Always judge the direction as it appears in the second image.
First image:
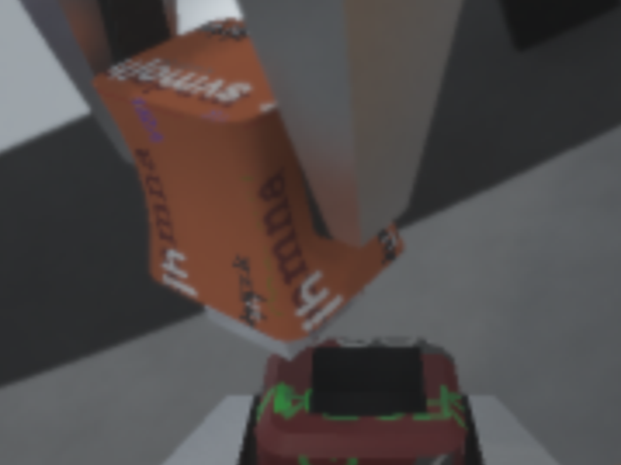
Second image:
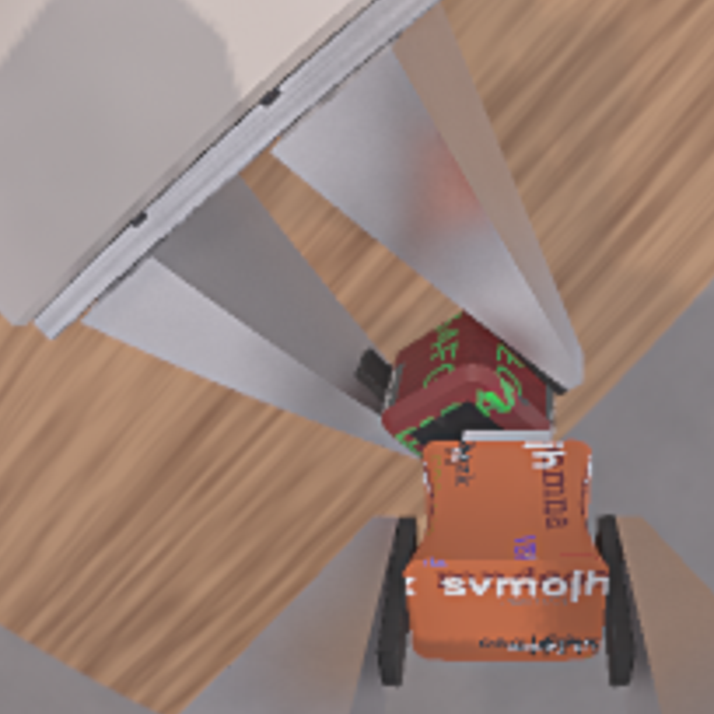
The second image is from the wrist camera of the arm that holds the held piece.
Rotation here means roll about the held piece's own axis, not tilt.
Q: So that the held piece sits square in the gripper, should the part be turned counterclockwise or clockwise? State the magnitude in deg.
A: 0 degrees
